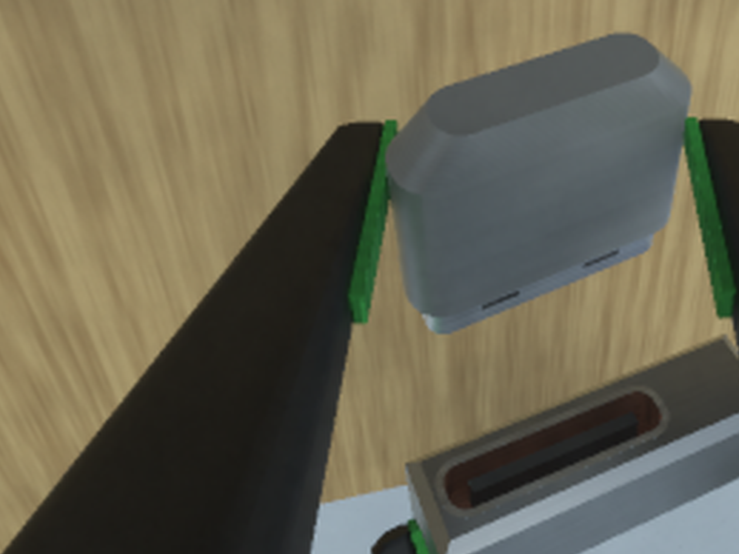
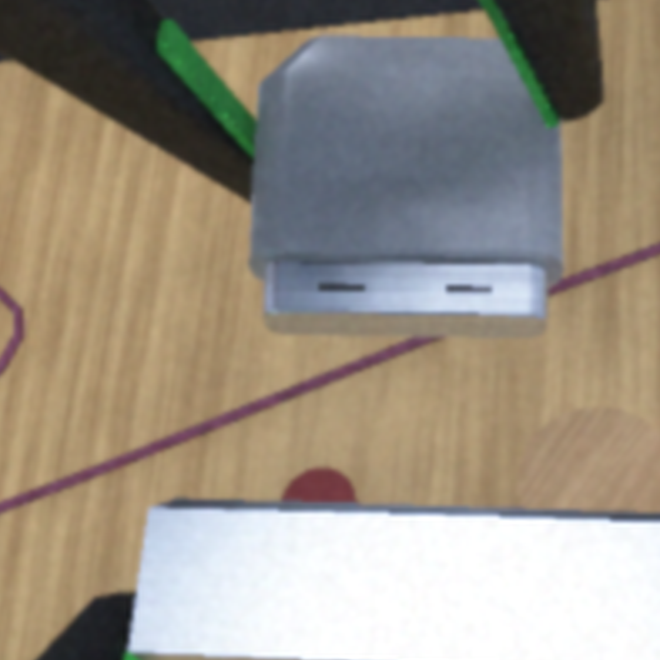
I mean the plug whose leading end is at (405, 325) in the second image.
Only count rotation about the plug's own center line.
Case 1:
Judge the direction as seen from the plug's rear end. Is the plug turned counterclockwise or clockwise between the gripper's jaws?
counterclockwise
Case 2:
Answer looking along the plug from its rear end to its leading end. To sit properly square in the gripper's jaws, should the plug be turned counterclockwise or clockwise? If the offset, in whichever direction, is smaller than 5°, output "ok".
clockwise
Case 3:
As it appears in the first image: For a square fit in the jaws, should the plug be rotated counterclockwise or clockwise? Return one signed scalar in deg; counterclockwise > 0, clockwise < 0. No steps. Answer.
-26
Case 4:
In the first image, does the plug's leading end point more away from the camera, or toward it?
away
